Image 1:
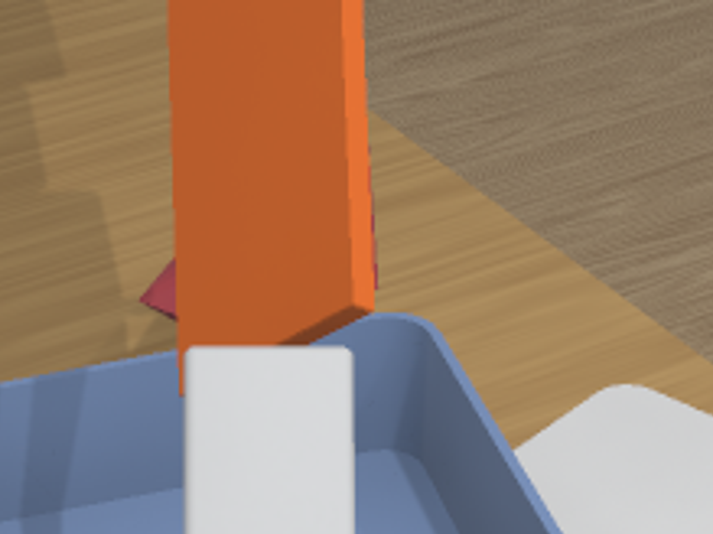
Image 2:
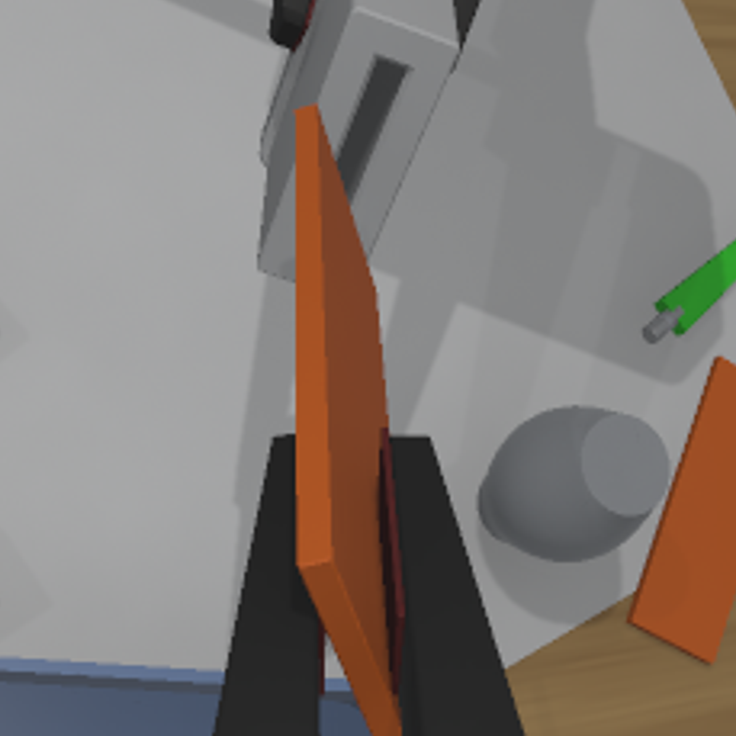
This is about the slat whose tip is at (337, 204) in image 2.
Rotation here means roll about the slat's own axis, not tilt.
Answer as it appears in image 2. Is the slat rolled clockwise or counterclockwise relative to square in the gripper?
Counterclockwise

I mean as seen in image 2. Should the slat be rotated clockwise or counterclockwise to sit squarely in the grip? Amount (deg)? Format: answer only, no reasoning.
Clockwise, 18 deg
